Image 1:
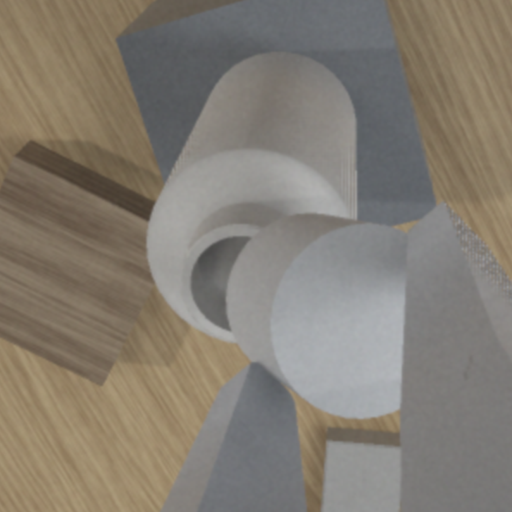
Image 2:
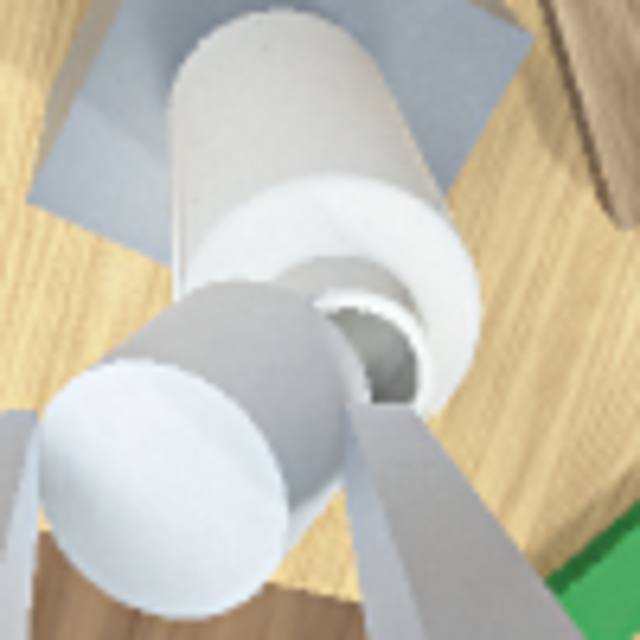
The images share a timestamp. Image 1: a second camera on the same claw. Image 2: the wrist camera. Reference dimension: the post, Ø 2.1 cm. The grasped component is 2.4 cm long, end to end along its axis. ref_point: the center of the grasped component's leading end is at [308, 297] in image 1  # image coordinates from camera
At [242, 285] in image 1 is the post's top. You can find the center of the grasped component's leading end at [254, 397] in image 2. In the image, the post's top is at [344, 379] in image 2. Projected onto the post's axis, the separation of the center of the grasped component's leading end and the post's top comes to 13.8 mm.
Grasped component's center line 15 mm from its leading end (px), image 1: [341, 311]
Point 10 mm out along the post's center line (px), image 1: [236, 310]
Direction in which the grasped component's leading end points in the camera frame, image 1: [-0.24, -0.08, 0.97]
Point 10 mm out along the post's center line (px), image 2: [353, 420]
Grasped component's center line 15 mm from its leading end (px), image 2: [195, 454]
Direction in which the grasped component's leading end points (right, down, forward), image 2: [0.49, -0.33, 0.81]
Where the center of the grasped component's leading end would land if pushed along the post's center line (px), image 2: [247, 342]
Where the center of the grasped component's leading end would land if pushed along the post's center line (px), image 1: [311, 264]
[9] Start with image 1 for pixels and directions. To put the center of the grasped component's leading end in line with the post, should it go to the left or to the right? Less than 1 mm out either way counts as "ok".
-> Left
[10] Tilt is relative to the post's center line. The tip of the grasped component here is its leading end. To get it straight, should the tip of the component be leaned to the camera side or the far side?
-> Lean it 19° to the camera side.
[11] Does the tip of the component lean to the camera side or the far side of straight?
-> It leans to the far side, by 19°.
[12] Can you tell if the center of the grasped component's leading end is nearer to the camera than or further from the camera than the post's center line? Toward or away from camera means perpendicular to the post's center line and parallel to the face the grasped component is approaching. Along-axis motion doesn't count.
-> Nearer
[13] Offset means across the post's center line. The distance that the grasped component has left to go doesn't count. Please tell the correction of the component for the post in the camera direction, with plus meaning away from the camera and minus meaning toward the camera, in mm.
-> +6 mm
